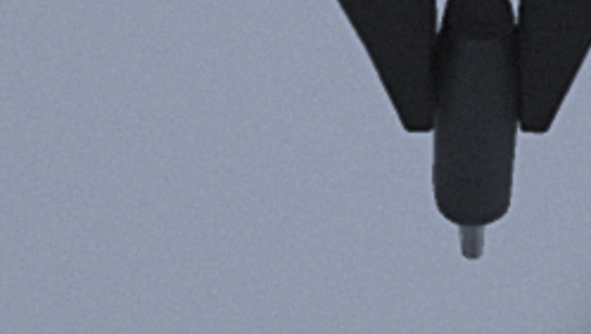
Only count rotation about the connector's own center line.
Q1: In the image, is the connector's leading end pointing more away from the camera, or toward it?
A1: away

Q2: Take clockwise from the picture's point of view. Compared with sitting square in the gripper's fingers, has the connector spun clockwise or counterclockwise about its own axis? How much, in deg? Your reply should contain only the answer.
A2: counterclockwise, 9°

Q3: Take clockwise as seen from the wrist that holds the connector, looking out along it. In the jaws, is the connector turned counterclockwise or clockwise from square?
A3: counterclockwise
